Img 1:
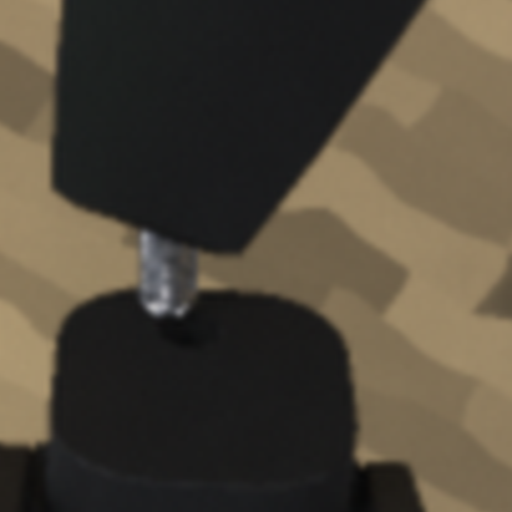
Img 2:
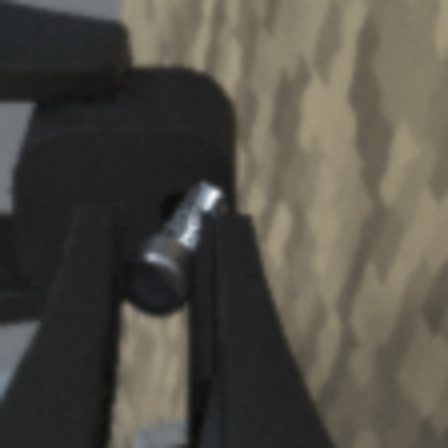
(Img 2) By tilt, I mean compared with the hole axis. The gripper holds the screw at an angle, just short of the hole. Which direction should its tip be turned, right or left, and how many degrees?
Left, 15 degrees
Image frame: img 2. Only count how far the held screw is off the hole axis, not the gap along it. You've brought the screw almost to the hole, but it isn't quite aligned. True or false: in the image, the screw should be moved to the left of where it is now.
True
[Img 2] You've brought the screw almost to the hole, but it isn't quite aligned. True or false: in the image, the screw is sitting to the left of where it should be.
False
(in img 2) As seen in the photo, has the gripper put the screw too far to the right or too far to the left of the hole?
It has put it too far to the right.
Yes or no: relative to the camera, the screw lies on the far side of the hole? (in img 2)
No
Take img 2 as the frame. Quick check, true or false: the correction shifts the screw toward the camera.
False
